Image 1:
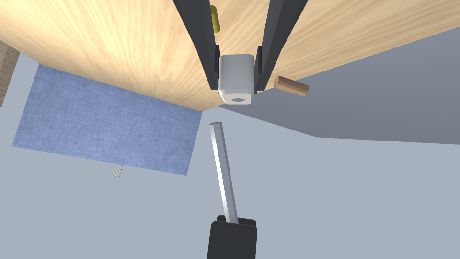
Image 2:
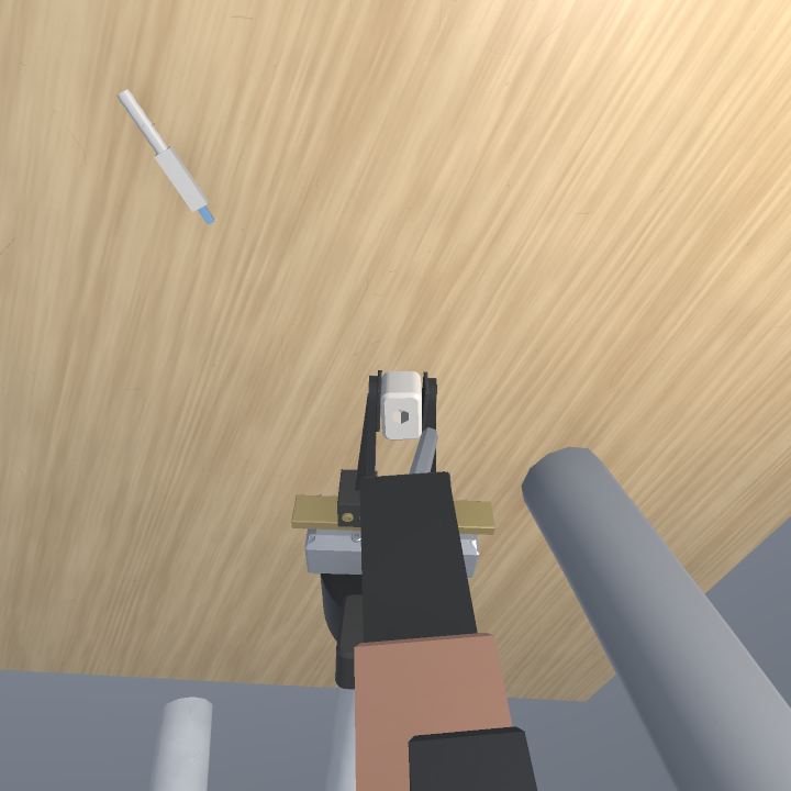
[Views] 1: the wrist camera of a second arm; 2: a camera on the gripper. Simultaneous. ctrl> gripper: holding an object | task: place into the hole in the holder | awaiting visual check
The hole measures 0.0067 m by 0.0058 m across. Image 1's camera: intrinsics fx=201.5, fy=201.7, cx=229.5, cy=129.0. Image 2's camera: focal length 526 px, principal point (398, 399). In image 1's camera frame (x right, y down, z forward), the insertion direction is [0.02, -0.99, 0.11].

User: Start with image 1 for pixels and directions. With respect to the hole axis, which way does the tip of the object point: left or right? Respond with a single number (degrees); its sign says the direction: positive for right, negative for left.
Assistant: -10

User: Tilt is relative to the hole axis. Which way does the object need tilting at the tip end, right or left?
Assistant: Right

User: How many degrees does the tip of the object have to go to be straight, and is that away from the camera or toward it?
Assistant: 15°, away from the camera

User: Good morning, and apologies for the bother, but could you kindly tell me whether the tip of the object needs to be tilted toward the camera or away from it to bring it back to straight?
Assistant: Away

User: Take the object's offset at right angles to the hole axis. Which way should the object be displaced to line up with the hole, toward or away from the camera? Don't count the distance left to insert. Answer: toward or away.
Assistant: toward

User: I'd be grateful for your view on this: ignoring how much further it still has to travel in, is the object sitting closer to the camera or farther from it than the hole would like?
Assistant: farther

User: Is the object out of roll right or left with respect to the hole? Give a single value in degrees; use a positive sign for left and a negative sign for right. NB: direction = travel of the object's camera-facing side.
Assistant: +13
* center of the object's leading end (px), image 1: (215, 122)
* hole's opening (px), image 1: (238, 100)
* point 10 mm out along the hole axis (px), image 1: (237, 121)
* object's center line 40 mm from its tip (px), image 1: (229, 203)
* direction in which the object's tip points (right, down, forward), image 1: [-0.16, -0.98, -0.14]
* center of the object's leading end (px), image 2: (430, 434)
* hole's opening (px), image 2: (400, 416)
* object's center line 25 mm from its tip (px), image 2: (421, 466)
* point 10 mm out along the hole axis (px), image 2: (400, 433)
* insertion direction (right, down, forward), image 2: [0.01, -0.57, 0.82]
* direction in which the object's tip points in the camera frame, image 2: [0.16, -0.32, 0.93]
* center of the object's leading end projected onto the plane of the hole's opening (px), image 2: (428, 416)
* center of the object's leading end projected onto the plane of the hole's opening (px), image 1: (216, 100)
